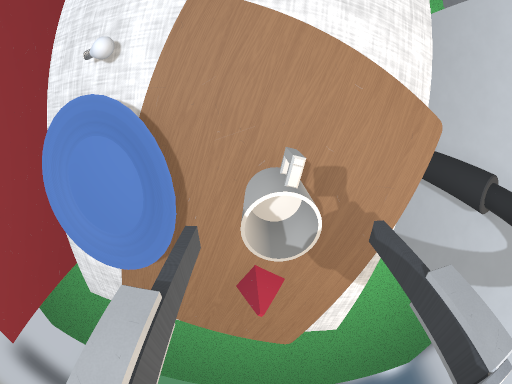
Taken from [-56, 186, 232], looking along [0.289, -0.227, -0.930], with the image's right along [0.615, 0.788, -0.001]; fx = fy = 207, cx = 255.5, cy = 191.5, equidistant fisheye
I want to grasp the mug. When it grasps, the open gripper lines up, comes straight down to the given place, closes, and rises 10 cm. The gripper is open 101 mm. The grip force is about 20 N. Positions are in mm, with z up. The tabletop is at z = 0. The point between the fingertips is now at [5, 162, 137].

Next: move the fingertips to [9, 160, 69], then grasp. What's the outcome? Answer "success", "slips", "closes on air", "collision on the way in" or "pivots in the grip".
slips

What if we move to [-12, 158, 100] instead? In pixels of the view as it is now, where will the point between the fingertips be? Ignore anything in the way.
[264, 192]

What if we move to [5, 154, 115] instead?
[275, 223]
